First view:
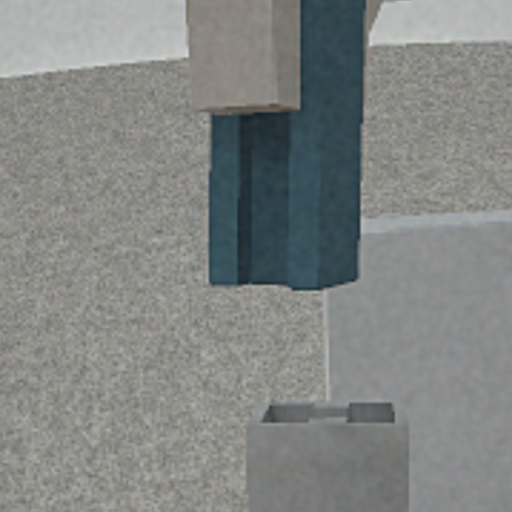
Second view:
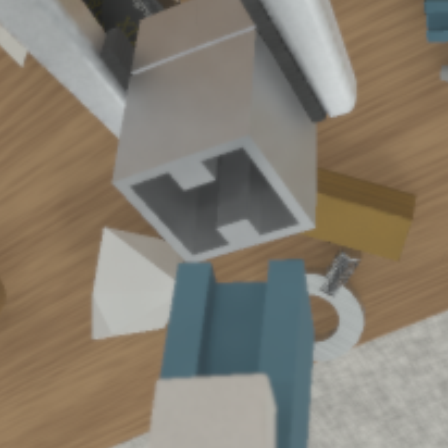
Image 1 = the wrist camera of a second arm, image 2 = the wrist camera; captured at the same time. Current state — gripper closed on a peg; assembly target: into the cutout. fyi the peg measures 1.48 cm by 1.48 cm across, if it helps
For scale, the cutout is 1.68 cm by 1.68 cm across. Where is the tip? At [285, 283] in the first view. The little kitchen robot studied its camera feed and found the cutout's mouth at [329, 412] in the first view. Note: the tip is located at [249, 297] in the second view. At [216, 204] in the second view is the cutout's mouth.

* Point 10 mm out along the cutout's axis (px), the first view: [329, 335]
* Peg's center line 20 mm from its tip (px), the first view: [288, 127]
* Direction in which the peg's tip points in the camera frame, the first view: [-0.02, 0.96, 0.29]
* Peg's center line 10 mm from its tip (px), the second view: [242, 364]
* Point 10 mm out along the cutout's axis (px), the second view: [211, 263]
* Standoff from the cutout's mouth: 17 mm
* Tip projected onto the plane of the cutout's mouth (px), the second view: [254, 193]
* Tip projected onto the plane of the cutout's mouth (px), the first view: [286, 412]
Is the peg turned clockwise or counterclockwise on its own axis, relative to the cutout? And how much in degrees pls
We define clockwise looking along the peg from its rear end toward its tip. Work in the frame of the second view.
Clockwise, 19 degrees
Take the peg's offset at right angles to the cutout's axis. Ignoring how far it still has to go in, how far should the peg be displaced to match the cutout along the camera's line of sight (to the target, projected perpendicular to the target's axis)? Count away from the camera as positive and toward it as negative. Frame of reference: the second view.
+3 mm
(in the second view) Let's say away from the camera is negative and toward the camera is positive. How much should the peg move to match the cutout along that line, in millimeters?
-3 mm
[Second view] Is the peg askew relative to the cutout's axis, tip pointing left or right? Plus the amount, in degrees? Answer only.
Right, 3 degrees
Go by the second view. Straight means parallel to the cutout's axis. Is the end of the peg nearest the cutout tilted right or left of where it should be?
right
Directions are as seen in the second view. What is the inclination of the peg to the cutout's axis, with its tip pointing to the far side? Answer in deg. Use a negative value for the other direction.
2
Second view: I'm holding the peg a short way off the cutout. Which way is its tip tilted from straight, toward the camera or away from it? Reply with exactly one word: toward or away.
away
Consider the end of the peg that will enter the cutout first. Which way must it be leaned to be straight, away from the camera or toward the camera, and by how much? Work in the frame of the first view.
Toward the camera, 4°
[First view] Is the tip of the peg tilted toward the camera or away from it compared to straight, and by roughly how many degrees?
Away from the camera, 4°
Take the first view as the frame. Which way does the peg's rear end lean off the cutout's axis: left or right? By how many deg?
Right, 1 degree
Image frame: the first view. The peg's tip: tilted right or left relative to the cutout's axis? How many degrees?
Left, 1 degree
